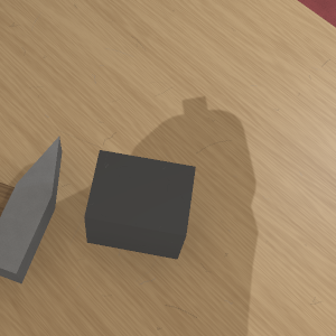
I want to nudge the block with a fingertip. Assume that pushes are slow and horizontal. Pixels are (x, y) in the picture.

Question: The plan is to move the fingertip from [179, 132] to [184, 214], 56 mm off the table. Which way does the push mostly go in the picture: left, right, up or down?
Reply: down

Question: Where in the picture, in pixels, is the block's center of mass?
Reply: [139, 206]

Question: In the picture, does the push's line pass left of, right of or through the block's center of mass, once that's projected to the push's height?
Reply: Right of it

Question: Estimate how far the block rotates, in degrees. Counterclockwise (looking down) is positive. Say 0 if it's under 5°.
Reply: -44
